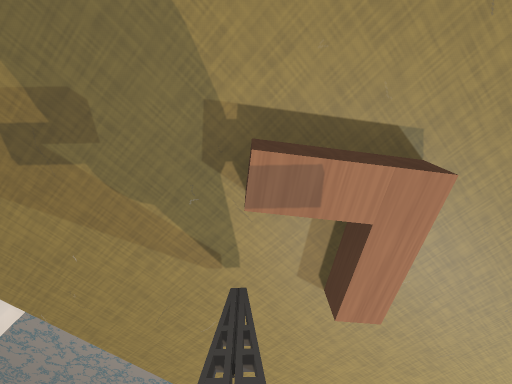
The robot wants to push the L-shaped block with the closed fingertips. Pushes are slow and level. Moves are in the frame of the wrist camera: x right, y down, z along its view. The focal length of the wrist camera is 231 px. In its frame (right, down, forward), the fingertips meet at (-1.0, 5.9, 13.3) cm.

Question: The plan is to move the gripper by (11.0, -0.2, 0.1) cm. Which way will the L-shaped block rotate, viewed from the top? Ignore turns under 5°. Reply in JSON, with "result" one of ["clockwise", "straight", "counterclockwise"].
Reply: {"result": "counterclockwise"}

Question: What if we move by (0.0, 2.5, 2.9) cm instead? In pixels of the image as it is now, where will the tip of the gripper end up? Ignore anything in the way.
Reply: (242, 312)

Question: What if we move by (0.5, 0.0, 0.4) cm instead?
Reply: (247, 291)
